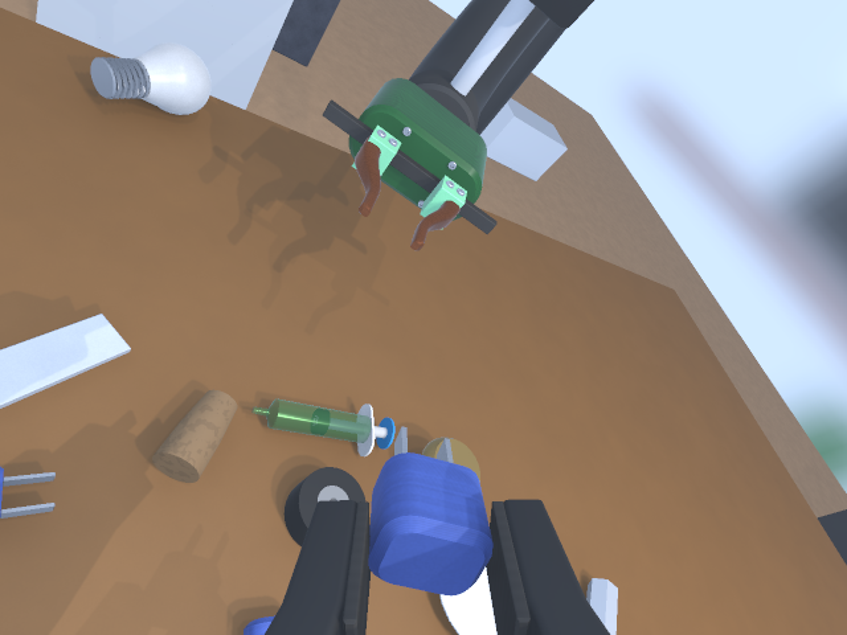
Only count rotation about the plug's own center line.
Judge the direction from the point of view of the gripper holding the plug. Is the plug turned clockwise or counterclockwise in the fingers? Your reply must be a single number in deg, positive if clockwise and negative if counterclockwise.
19
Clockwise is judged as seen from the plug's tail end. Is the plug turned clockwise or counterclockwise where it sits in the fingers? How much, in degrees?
clockwise, 19 degrees
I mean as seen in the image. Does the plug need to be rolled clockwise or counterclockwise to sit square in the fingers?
counterclockwise
